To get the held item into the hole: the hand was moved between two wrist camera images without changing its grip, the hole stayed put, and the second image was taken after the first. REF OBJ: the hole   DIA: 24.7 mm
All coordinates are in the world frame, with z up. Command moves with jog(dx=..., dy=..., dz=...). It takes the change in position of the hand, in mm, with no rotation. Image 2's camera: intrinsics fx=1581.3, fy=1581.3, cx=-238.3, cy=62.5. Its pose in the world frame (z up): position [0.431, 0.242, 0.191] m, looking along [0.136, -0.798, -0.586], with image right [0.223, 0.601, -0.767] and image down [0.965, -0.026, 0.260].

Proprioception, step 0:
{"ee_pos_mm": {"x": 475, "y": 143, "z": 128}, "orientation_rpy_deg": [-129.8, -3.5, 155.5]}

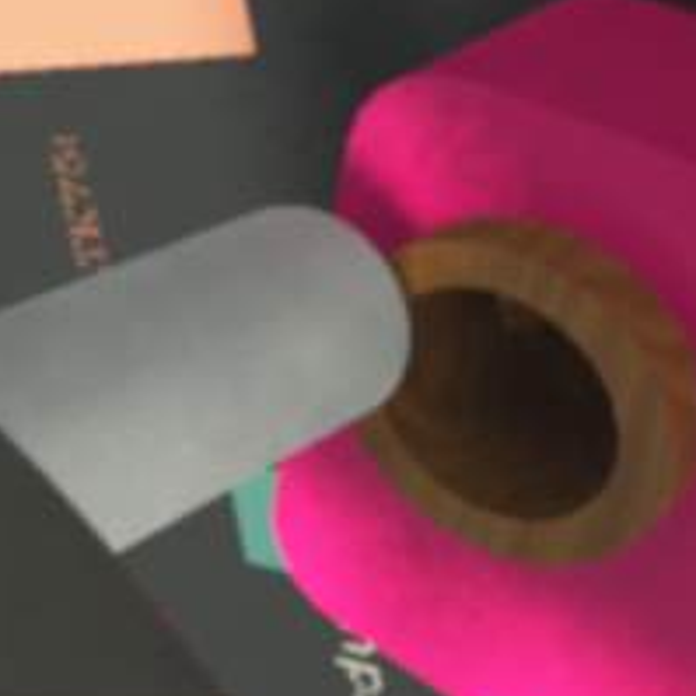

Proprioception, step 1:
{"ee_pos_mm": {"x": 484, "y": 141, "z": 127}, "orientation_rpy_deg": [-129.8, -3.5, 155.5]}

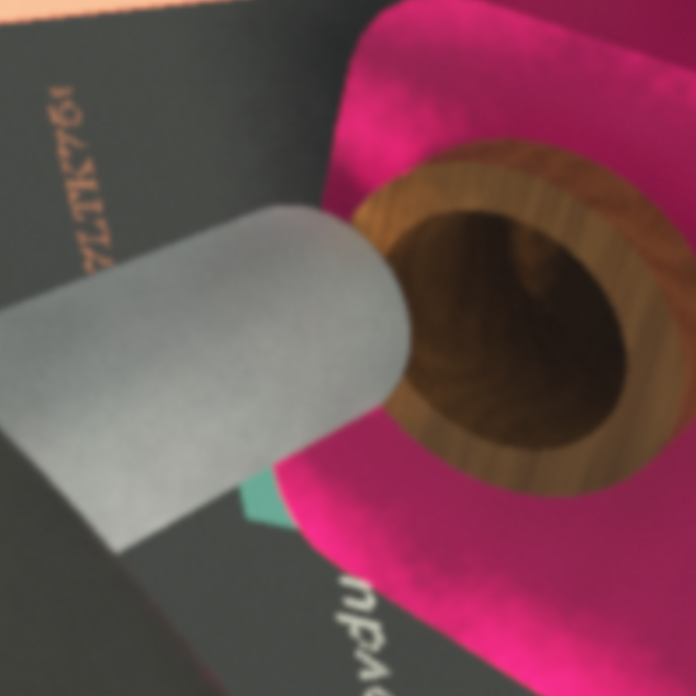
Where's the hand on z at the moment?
127 mm
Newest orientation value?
[-129.8, -3.5, 155.5]
